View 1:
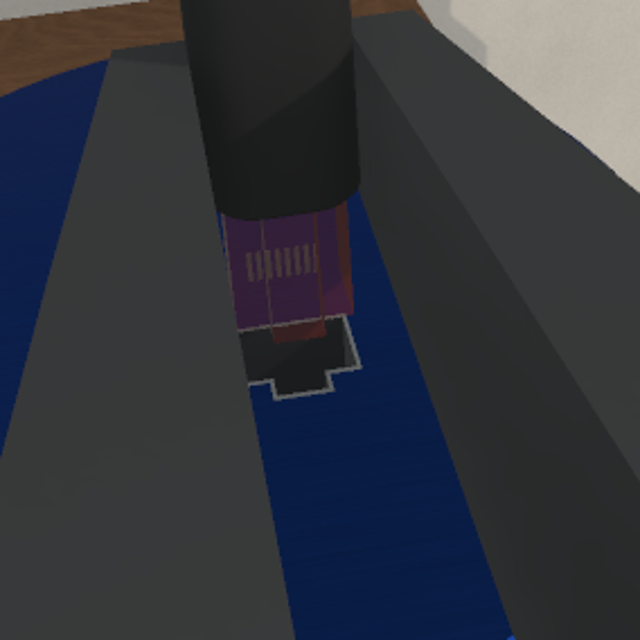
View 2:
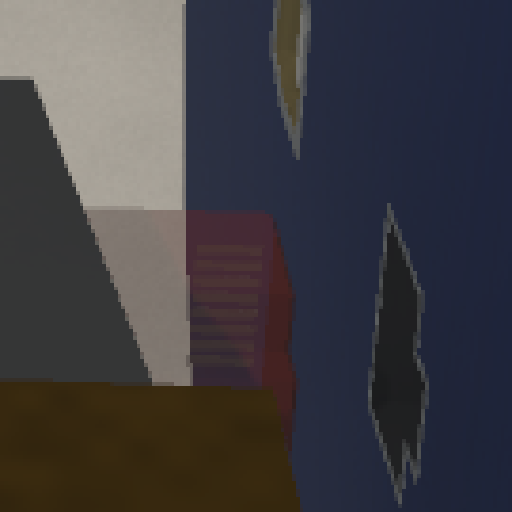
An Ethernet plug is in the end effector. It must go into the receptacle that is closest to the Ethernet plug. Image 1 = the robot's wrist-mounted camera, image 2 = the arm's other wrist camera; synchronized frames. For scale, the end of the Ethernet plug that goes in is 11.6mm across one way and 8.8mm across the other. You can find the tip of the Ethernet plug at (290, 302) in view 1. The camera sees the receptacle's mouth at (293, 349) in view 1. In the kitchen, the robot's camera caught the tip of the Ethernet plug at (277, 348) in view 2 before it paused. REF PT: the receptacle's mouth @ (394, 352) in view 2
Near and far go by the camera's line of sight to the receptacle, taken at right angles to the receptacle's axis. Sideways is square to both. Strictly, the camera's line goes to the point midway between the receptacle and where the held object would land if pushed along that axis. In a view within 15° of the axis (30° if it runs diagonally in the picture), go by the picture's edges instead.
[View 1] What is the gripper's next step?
It's lined up and straight, so guide it straight in.
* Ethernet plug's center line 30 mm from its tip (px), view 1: (266, 37)
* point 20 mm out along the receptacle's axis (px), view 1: (279, 188)
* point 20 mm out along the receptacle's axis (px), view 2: (13, 345)
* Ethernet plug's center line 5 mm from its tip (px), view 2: (181, 345)
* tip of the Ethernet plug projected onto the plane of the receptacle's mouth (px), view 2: (395, 350)
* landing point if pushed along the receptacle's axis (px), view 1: (294, 349)
